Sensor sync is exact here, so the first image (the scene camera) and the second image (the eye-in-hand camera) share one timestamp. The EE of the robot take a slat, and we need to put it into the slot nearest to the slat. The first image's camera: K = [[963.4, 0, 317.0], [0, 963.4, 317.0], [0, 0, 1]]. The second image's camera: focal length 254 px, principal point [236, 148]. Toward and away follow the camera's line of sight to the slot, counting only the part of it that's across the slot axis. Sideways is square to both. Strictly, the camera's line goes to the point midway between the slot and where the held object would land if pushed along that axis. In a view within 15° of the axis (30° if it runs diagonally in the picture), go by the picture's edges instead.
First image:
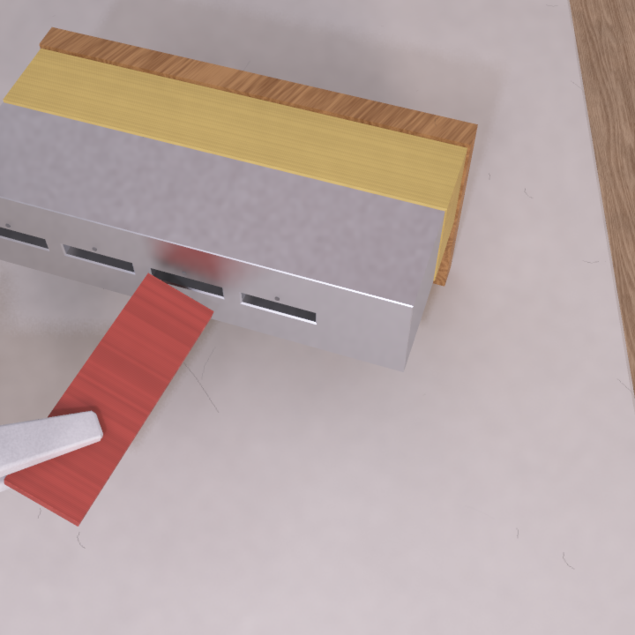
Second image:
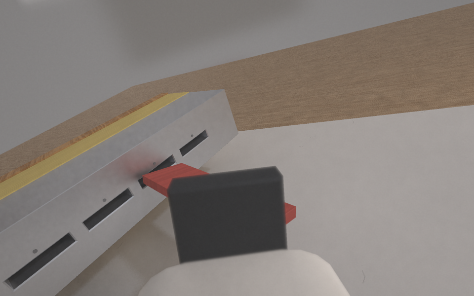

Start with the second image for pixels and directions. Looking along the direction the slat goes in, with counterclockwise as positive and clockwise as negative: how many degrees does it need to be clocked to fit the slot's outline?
17.8°
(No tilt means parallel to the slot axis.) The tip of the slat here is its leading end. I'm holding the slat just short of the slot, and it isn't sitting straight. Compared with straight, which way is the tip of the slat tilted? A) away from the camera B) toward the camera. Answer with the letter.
A
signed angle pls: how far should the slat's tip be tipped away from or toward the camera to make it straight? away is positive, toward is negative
-3.5°
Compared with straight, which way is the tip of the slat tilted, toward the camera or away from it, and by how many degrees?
Away from the camera, 3.5°
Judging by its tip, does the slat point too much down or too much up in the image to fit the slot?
up
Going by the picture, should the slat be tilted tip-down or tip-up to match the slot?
tip-down
